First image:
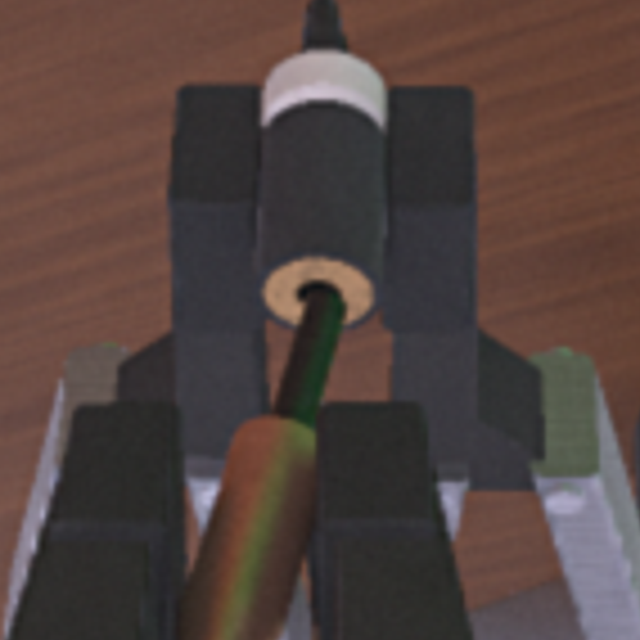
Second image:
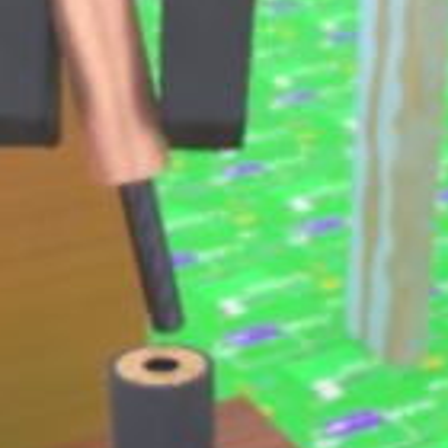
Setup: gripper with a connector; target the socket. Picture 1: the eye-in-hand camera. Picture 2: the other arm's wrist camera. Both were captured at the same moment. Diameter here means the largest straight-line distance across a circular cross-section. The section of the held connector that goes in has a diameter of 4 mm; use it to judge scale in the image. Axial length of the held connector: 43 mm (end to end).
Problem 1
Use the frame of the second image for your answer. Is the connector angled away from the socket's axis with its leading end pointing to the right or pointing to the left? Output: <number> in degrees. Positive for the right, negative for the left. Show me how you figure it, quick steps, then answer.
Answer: Leading end at [169, 330]
30 mm back along its center line: [106, 57]
If it were straight, that would be at [161, 55]
The difference has a component of 55.6 px to the left
At about 9.8 px/mm, that's 55.6 / 9.8 = 5.7 mm
Its back end leans asin(5.7 / 30) = 11° that way, so its leading end points to the right
=> +11
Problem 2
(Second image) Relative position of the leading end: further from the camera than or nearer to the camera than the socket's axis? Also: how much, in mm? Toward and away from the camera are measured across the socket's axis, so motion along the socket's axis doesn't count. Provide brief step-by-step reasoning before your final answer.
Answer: The second image: leading end at [169, 330], socket at [161, 365]
The first image: leading end at [328, 301], socket at [318, 294]
Let g be the gap along the axis, d the offset away from the second image's camera, and s the offset to the right in the second image
s ≈ 1.1 mm
In the second image it looks 3.9 mm out along the axis: 0.91 g + 0.42 d = 3.9
In the first image it looks 0.6 mm out along the axis: 0.78 g - 0.63 d - 0.04 s = 0.6
Solving: g = 3.0 mm, d = 2.7 mm
=> Further, 2.7 mm
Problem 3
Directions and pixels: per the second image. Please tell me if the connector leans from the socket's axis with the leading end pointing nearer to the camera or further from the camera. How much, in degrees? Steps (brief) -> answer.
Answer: If it were straight, the connector would be seen about 66° from end-on
It's seen about 72° from end-on
Its back end leans 72 - 66 = 6° further from the camera, so its leading end points nearer to the camera
=> Nearer, 6 deg
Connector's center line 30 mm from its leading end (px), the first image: [249, 561]
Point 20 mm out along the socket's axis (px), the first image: [312, 472]
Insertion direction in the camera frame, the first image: [0.02, -0.84, 0.55]
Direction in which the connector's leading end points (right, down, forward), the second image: [0.20, 0.87, 0.45]
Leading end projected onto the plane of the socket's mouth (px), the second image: [170, 354]
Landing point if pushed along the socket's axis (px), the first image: [328, 275]
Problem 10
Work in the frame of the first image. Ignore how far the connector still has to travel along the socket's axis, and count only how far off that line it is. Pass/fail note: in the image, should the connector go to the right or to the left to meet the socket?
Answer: To the left
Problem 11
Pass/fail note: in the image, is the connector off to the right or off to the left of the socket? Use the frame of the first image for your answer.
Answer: Off to the right
